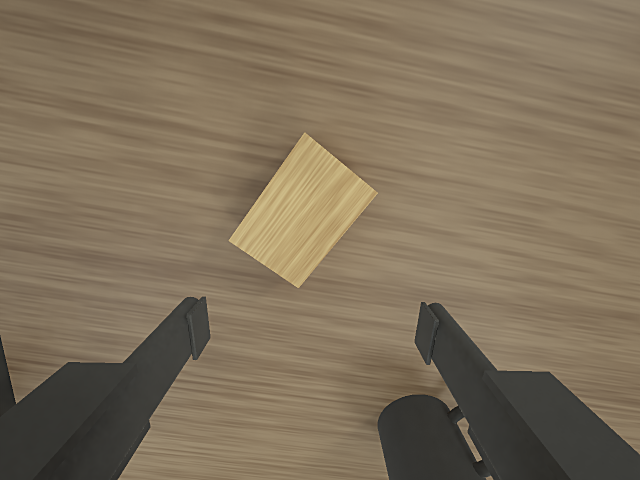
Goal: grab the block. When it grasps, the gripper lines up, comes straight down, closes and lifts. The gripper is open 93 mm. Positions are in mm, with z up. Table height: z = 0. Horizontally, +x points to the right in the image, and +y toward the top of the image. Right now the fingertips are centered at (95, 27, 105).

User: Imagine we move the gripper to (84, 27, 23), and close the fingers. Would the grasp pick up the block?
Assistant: No
